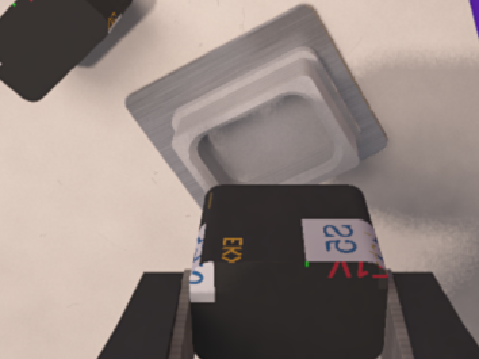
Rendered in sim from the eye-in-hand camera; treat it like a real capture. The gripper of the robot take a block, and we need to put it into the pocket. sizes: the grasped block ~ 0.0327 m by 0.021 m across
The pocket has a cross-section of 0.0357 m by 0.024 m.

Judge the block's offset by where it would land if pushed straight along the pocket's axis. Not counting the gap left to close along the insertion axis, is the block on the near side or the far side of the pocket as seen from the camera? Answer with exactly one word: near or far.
near
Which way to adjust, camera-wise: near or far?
Far.
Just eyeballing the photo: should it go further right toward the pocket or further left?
It should go further left.
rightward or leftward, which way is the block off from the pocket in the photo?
rightward
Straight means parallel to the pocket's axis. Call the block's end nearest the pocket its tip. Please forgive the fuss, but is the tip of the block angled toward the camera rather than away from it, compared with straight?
No
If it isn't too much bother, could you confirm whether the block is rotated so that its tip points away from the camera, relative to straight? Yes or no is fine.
Yes
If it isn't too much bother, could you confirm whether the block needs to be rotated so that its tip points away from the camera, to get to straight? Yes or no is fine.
No
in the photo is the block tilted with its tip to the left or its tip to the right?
left
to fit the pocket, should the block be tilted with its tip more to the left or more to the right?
right
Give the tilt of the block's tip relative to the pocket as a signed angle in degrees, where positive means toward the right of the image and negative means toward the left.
-2°
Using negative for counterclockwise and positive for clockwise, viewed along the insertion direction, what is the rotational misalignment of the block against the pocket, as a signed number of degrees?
+30°
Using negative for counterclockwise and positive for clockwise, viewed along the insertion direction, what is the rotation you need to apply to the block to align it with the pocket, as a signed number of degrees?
-30°
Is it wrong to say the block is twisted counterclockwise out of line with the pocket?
Yes
